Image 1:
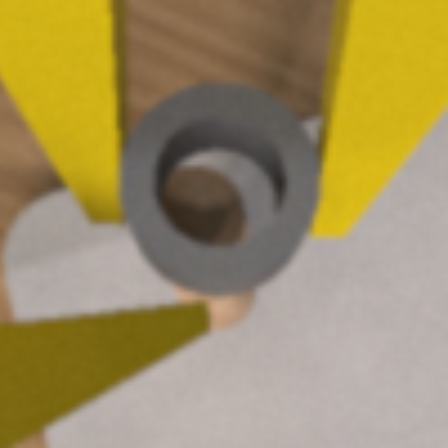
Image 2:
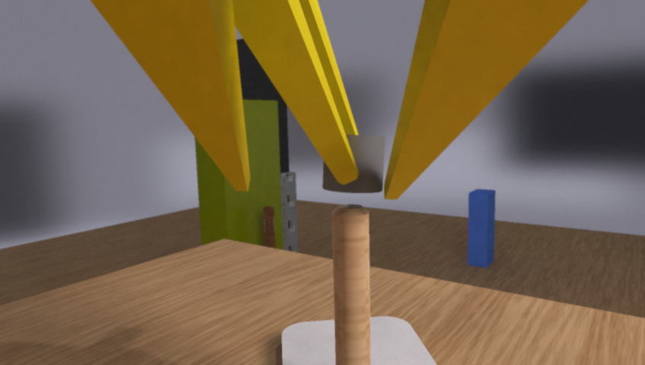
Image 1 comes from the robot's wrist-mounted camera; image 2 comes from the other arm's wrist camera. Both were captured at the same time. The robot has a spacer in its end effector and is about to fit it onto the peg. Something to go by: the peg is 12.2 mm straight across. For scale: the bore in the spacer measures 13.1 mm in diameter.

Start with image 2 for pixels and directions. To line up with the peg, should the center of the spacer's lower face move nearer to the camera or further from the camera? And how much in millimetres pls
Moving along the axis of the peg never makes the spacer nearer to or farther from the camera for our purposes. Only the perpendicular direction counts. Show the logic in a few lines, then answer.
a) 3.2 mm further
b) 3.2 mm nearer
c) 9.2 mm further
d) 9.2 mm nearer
Leading end at (352, 189), peg at (350, 206)
Gap along the axis ≈ 5.1 mm
Pushed straight on, it lands at (352, 204)
Its miss has a component of 1.8 px further from the camera
Scale that way ≈ 0.57 px/mm
Offset = 1.8 / 0.57 = 3.2 mm
Answer: b

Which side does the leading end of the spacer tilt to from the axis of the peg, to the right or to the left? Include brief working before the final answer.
Leading end at (352, 189)
10 mm back along its center line: (353, 159)
If it were straight, that would be at (351, 159)
The difference has a component of 1.8 px to the right
At about 3.01 px/mm, that's 1.8 / 3.01 = 0.6 mm
Its rear end leans asin(0.6 / 10) = 3° that way, so its leading end points to the left
Answer: Left

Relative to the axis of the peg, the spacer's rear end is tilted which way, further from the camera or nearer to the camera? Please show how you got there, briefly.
If it were straight, the spacer would be seen about 81° from end-on
It's seen about 84° from end-on
Its rear end leans 84 - 81 = 3° further from the camera, so its leading end points nearer to the camera
Answer: Further
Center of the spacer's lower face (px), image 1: (218, 207)
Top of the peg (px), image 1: (192, 212)
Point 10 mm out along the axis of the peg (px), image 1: (186, 194)
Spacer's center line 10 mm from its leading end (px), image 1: (219, 193)
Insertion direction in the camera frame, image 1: [0.03, 0.22, 0.97]
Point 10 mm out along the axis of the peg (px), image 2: (349, 176)
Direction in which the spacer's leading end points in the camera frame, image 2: [-0.04, 1.00, 0.09]
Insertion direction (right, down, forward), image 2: [0.03, 0.99, 0.13]
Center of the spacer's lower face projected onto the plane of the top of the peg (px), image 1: (220, 216)

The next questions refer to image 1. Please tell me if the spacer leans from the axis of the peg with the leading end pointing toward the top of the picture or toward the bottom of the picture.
Up

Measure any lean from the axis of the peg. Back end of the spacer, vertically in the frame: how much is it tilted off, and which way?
3°, down
